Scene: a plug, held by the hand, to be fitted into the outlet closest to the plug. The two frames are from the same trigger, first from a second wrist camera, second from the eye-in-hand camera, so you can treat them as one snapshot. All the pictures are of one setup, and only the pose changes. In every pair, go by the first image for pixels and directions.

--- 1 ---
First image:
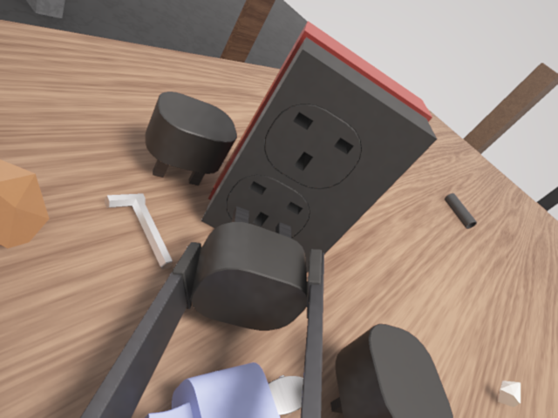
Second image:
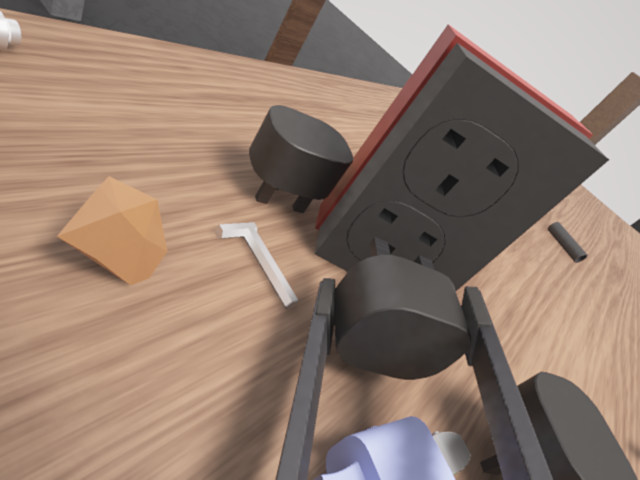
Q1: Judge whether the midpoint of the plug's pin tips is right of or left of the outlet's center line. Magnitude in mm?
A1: Left, 3.9 mm
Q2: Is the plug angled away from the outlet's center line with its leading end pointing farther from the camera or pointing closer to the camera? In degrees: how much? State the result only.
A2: Closer, 3°
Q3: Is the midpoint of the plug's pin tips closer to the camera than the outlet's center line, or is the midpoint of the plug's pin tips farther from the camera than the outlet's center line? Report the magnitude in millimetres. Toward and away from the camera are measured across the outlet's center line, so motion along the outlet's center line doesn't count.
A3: Closer, 0.2 mm
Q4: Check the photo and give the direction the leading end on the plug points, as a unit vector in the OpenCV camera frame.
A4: [-0.01, -0.67, 0.75]
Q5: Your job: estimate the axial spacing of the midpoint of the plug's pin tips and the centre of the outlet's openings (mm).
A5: 19.2 mm

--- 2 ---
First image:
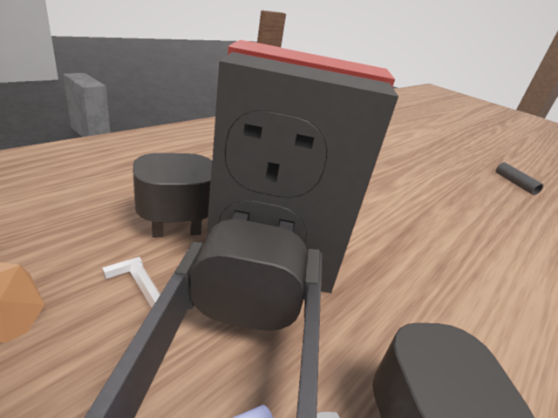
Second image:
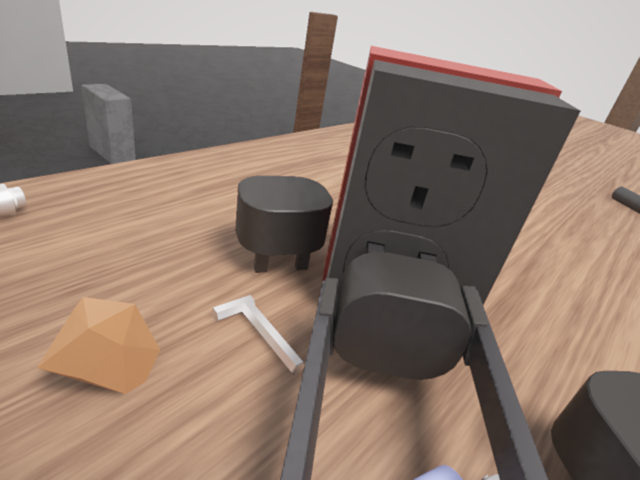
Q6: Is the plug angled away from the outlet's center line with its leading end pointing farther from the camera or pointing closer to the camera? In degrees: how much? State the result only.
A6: 0°
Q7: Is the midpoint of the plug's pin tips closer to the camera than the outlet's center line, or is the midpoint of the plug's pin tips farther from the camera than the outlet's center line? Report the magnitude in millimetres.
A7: Closer, 0.3 mm
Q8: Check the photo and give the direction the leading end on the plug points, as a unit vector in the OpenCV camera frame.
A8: [0.11, -0.52, 0.85]
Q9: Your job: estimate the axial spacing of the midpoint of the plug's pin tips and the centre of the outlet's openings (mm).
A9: 0.5 mm
